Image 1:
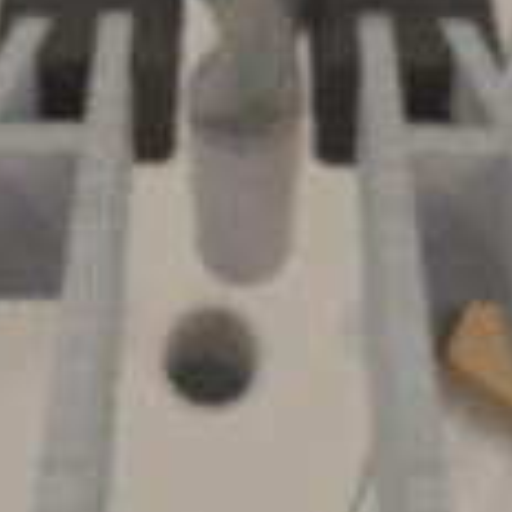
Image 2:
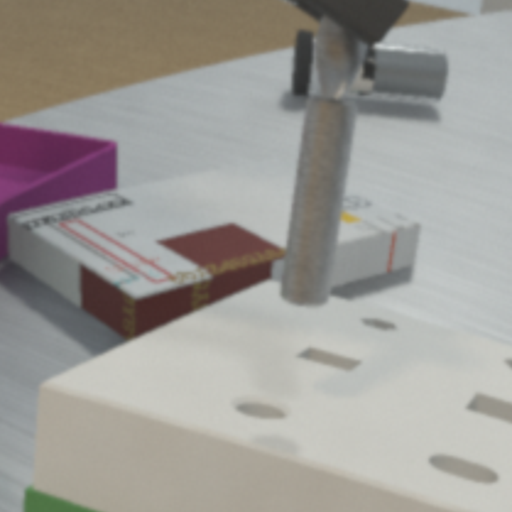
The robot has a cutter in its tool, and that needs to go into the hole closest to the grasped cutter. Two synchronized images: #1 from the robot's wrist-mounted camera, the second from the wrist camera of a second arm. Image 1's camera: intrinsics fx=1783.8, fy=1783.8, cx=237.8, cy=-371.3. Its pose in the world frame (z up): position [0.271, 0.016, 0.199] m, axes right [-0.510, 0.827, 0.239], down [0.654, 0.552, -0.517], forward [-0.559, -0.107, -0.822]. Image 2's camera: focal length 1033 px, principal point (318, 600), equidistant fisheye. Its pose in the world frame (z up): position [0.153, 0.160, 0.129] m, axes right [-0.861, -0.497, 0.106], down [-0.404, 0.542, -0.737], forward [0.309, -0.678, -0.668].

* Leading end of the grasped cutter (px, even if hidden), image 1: (243, 239)
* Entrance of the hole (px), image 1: (211, 353)
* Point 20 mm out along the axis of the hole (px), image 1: (221, 284)
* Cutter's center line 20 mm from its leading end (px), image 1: (244, 157)
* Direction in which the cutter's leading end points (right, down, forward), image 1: [0.00, 0.57, 0.82]
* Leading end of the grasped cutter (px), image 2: (303, 302)
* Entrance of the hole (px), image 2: (261, 407)
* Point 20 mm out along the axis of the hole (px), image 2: (280, 293)
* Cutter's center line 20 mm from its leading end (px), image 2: (321, 179)
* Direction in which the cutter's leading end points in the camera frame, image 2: [-0.14, 0.87, 0.47]
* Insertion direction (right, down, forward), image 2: [-0.18, 0.84, 0.51]
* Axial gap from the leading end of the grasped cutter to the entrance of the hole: 19.6 mm
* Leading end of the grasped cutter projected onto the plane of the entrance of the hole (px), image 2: (283, 414)
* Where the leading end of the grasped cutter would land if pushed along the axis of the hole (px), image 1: (232, 310)
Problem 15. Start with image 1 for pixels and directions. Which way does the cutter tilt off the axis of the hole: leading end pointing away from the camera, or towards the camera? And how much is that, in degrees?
3° away
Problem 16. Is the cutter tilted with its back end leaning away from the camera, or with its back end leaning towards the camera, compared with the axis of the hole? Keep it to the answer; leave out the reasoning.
Towards
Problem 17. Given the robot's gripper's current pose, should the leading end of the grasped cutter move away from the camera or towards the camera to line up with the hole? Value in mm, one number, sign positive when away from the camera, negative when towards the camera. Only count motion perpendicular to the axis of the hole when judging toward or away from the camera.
-3.9
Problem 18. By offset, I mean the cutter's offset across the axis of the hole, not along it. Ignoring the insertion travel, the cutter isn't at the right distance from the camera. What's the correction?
Bring it closer to the camera.
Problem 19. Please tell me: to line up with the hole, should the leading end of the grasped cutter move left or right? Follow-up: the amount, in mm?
1.2 mm left
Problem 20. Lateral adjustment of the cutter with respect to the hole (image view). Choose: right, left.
Left
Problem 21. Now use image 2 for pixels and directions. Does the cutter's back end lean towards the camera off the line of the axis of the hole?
No
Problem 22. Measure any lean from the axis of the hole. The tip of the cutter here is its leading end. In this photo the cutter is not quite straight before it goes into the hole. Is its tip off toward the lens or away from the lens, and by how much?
Toward the lens, 3°
